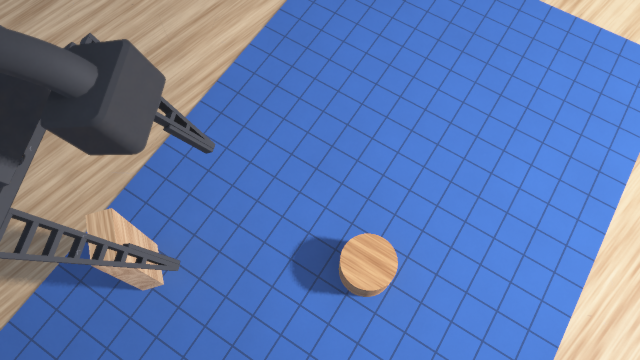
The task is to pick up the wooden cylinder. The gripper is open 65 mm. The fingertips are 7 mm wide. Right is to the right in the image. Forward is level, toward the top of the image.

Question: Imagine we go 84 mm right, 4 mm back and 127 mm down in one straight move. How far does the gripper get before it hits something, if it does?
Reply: About 142 mm
